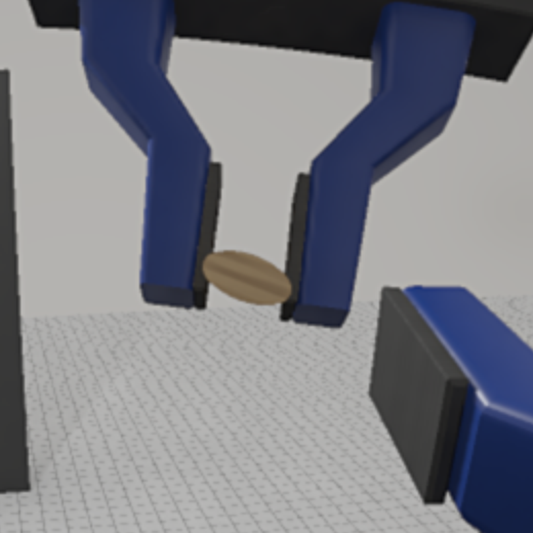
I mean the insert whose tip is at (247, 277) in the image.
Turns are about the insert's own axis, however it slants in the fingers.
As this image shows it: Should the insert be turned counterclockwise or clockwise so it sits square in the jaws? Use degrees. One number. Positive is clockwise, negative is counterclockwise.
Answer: -13
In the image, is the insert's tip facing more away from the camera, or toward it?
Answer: toward
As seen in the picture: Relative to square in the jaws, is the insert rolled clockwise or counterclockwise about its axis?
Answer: clockwise
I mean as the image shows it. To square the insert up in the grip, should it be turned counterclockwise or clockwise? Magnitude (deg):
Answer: counterclockwise, 13°
